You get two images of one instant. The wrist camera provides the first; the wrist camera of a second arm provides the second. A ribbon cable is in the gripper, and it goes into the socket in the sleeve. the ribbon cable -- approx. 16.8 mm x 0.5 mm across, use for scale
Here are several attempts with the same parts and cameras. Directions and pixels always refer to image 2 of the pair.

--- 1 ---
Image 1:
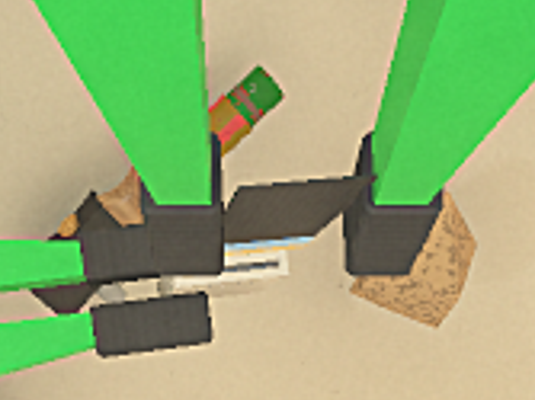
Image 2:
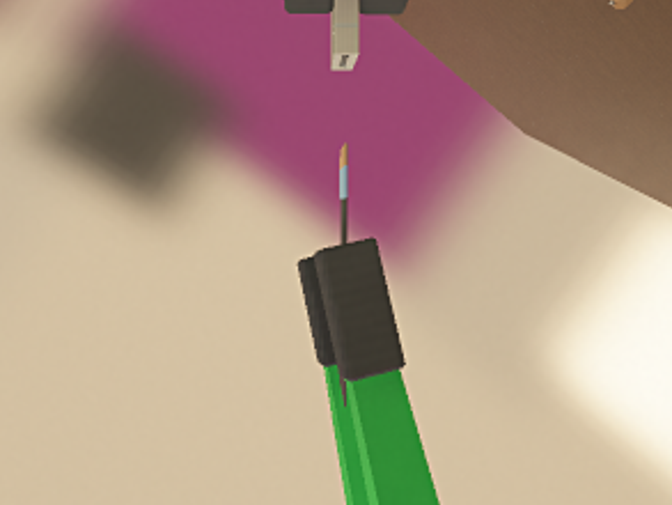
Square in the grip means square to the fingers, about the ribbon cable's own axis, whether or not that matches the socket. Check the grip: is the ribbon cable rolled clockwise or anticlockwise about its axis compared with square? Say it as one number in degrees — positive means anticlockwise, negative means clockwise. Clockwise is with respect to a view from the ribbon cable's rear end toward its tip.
7

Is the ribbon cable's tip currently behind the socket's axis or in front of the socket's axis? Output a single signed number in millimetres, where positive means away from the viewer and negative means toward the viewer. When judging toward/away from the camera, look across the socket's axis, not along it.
-0.2

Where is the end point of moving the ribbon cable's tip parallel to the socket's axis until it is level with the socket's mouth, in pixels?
(343, 62)

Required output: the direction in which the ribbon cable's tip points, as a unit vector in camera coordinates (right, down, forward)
[0.00, -0.99, 0.11]

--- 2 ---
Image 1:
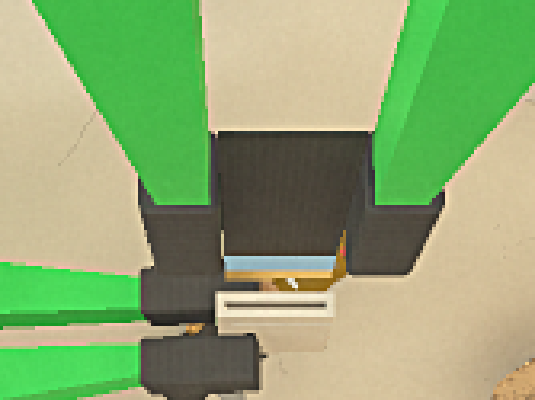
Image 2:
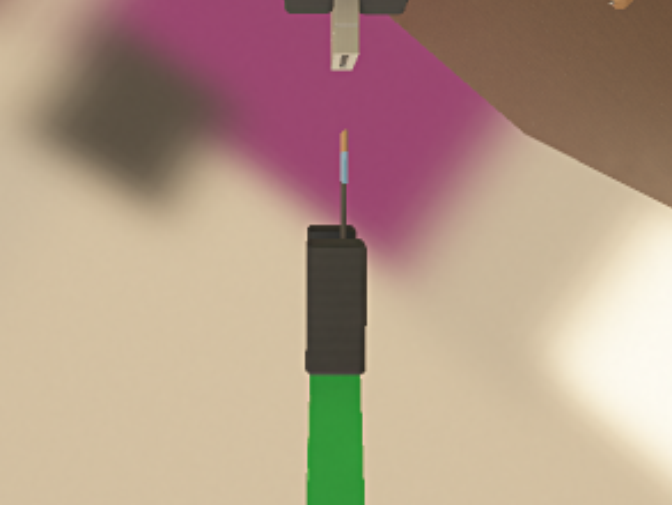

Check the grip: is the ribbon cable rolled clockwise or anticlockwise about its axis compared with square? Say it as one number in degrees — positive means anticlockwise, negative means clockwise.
0

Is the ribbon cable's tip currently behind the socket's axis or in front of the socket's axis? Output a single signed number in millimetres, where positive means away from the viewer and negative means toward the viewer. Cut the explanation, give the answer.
0.0

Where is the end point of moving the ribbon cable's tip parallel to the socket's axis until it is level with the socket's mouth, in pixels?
(343, 62)

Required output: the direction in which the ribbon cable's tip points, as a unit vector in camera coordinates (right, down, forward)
[0.00, -1.00, 0.05]

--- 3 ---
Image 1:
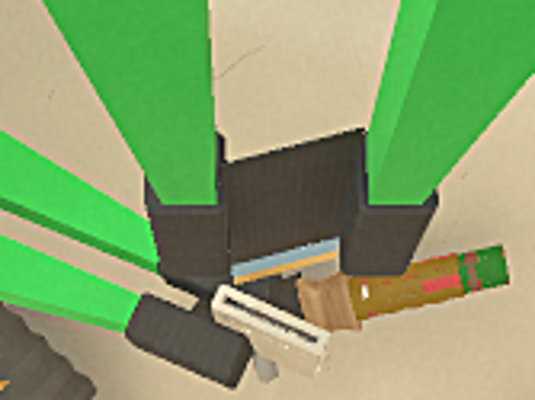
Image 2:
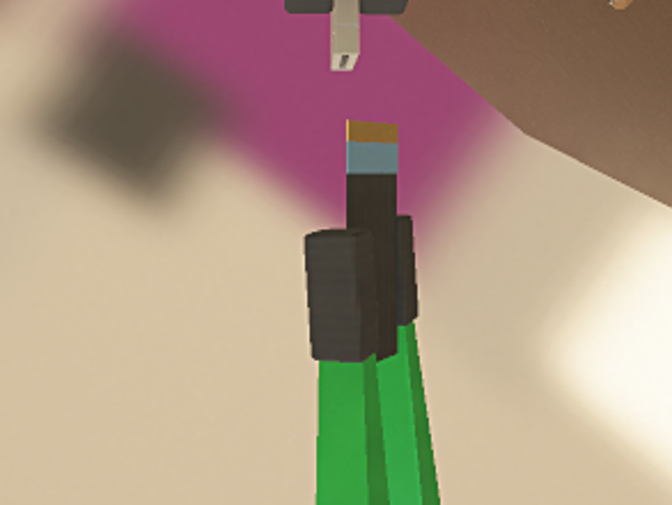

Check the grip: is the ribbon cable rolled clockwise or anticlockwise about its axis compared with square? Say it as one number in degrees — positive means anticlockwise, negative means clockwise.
15

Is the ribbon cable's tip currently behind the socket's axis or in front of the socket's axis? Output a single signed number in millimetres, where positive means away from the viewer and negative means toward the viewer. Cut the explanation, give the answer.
0.2

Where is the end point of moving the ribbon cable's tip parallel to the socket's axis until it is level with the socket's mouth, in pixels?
(373, 62)

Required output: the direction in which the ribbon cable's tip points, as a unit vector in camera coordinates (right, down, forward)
[0.00, -1.00, 0.05]

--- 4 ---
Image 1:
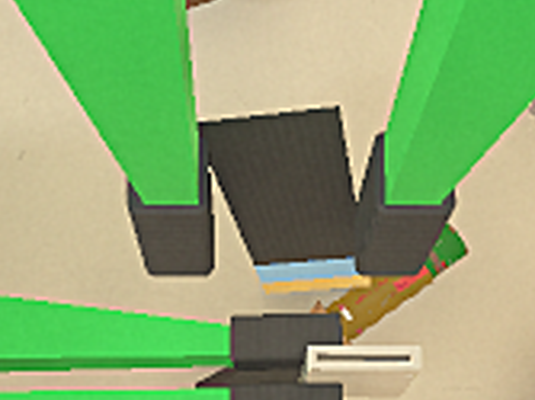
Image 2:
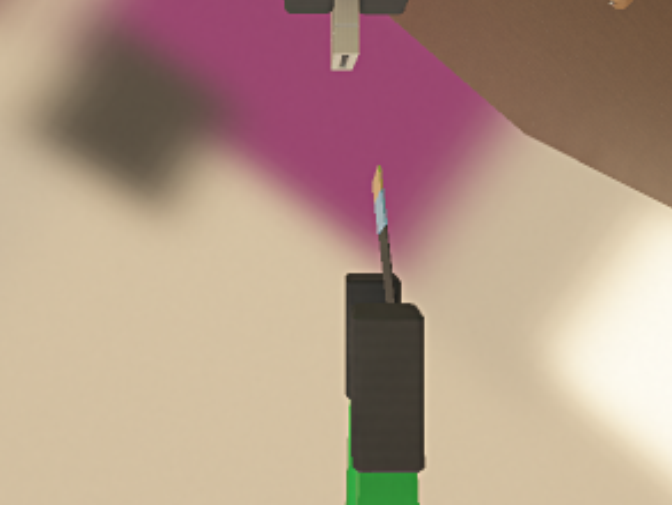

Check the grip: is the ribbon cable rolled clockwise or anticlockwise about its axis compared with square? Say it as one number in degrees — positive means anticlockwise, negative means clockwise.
-1

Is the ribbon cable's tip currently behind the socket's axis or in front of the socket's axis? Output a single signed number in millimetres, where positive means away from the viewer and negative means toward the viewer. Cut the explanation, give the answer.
-9.9

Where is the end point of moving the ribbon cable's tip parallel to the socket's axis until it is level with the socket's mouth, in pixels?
(376, 53)

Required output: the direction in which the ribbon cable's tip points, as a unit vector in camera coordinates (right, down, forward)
[-0.09, -0.96, 0.25]

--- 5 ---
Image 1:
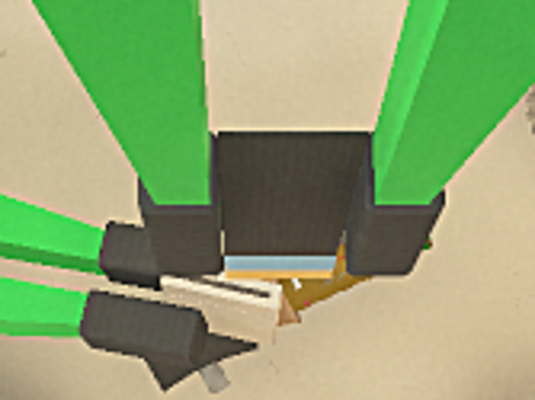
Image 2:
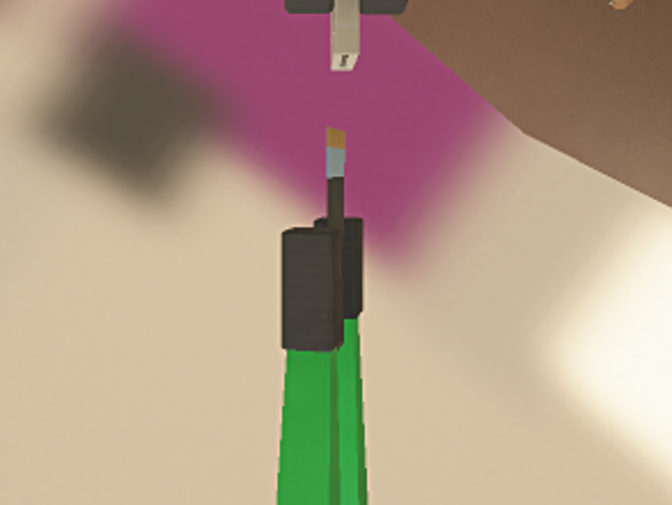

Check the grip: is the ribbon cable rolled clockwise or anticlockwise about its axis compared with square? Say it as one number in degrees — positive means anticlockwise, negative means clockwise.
0

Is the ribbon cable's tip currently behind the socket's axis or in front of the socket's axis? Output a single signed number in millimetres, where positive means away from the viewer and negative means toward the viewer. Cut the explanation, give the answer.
9.9

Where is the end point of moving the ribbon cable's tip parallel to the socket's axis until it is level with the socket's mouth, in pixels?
(336, 69)

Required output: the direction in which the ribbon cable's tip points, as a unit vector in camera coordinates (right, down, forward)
[0.00, -1.00, 0.05]
